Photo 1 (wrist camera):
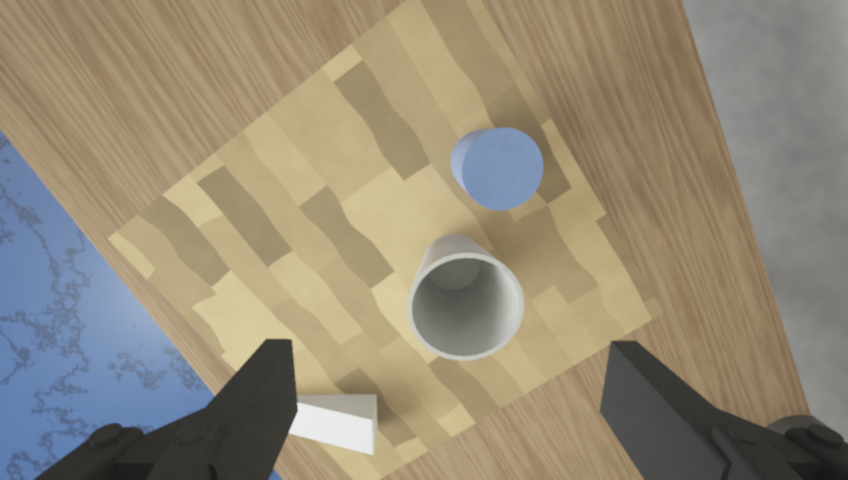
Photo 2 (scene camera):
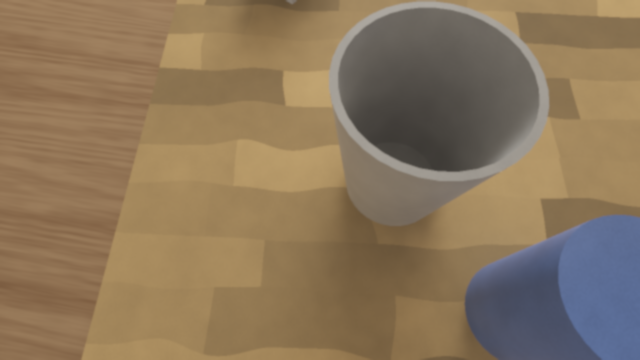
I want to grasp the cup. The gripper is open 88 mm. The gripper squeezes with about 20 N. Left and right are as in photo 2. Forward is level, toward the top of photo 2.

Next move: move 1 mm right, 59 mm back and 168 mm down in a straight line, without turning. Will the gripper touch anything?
No
